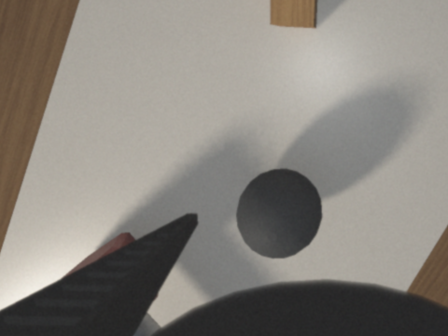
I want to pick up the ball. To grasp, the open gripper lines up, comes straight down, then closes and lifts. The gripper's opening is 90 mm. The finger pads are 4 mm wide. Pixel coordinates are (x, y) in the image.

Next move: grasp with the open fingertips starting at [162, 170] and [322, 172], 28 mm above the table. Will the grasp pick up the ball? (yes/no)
no
